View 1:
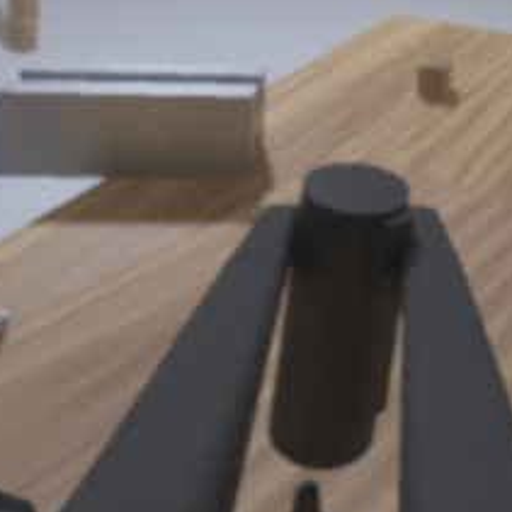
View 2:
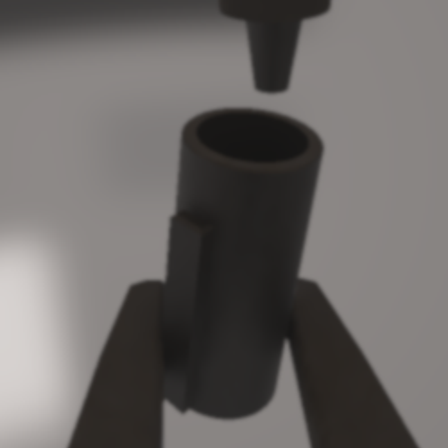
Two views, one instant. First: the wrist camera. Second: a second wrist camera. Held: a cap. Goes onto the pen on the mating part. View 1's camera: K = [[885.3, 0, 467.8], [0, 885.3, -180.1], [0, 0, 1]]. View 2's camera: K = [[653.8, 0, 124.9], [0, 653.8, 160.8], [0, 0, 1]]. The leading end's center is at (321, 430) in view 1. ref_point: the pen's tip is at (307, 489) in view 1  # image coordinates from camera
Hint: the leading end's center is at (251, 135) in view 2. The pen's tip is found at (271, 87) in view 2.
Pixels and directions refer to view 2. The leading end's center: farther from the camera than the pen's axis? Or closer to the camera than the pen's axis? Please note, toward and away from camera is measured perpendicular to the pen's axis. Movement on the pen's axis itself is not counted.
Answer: farther

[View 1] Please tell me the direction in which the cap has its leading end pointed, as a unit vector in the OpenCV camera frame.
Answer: [-0.14, 0.99, 0.04]

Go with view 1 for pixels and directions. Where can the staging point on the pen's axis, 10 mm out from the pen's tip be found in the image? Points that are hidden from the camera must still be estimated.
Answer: (309, 431)

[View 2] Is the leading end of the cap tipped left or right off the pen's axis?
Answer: right

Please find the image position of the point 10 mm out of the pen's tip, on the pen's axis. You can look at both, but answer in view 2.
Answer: (269, 164)

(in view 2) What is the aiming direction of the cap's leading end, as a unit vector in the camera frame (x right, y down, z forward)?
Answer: [0.03, -0.87, -0.49]

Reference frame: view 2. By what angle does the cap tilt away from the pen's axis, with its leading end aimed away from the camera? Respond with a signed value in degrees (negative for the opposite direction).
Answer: -1

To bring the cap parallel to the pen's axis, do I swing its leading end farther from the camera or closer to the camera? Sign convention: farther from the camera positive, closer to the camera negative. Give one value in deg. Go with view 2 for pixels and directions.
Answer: 1

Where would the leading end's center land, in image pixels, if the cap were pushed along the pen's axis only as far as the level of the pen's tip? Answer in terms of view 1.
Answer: (320, 473)

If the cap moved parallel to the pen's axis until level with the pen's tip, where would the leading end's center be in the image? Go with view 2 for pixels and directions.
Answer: (253, 78)

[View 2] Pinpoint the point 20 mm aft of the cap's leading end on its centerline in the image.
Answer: (234, 263)

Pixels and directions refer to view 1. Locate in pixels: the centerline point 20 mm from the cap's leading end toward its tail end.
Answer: (338, 312)
